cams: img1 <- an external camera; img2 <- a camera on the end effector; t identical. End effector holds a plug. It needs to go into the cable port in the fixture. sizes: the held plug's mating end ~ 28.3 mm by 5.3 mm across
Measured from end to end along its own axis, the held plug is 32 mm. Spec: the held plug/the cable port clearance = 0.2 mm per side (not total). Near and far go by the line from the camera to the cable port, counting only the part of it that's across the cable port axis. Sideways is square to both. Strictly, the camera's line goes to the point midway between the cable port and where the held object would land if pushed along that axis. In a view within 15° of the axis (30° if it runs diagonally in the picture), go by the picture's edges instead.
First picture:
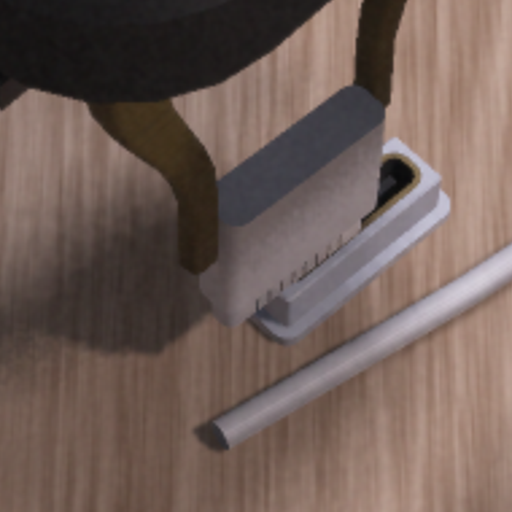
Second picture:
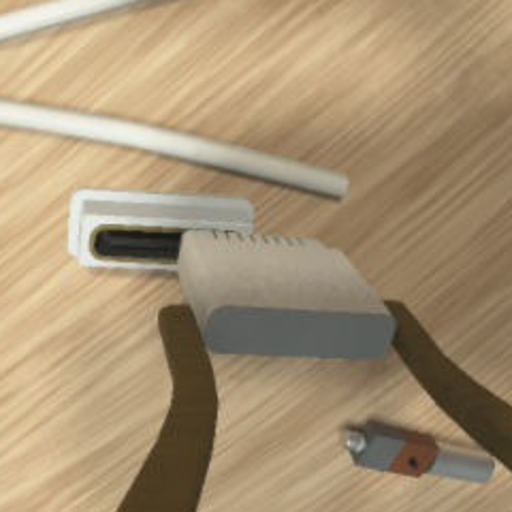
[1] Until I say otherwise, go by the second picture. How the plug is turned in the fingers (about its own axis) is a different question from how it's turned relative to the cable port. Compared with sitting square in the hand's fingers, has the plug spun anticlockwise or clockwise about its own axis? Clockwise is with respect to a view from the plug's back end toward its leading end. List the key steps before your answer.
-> Across its leading end, its midline runs from (180,241) to (321,252)
Square in the fingers, that would run from (180,246) to (322,247)
So it's rolled about 4° clockwise
So: clockwise

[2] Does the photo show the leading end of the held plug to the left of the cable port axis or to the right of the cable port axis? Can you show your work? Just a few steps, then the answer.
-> Leading end at (253,247), cable port at (167,245)
Gap along the axis ≈ 5.5 mm
Pushed straight in, it lands at (246,235)
Its miss has a component of 75.2 px to the right
Scale that way ≈ 5.11 px/mm
Offset = 75.2 / 5.11 = 14.7 mm
So: right

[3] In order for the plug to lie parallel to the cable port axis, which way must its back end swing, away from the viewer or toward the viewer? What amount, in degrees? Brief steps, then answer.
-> If it were straight, the plug would be seen about 29° from end-on
It's seen about 28° from end-on
Its back end leans 29 - 28 = 1° toward the viewer, so its leading end points away from the viewer
So: away, 1°

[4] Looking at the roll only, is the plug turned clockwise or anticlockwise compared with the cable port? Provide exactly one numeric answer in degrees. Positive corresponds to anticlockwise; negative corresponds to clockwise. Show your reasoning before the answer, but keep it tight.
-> Across its leading end, its midline runs from (180,241) to (321,252)
Matched to the cable port, that would run from (180,242) to (321,251)
So it's rolled about 1° clockwise
So: -1
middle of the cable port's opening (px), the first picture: (342,217)
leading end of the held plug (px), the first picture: (286,268)
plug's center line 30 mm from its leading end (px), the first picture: (295,163)
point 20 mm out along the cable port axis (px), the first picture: (347,147)
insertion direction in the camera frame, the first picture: [0.00, 0.58, 0.81]
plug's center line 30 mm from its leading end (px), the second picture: (299,326)
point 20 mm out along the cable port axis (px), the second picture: (185,295)
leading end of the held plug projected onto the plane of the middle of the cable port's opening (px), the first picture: (285,287)

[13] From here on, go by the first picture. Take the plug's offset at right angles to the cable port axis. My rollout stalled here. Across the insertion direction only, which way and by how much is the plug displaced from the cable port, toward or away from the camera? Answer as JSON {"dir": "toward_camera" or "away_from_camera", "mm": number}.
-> {"dir": "toward_camera", "mm": 13.4}

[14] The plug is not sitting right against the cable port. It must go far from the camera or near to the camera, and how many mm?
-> Far from the camera, by 13.4 mm.
